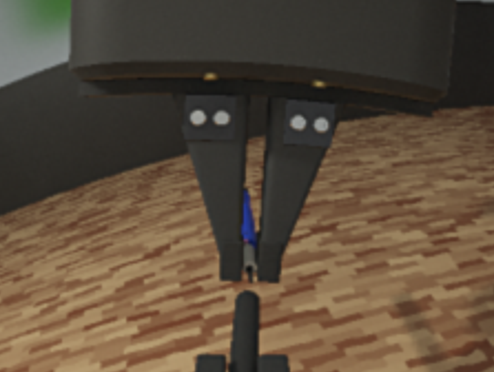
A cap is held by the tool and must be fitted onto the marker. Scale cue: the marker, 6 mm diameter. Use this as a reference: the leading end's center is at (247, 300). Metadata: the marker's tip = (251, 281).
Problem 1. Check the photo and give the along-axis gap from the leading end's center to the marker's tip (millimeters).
8.8 mm
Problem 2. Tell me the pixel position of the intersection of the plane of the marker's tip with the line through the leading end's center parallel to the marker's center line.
(246, 288)
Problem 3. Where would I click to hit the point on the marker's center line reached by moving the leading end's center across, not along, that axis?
(253, 293)
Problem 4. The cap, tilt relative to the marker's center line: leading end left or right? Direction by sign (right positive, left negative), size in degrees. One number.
6
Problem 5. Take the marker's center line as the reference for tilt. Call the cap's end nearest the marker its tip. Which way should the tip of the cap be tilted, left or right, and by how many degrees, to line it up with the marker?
Left, 6 degrees
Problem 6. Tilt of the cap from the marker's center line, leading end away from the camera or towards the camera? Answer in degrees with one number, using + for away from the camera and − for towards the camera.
-1
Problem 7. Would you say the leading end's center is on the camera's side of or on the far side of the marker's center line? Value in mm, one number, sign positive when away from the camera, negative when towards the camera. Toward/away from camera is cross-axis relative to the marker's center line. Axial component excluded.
2.6
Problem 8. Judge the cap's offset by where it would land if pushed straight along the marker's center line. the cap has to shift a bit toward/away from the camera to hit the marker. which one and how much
toward, 2.6 mm
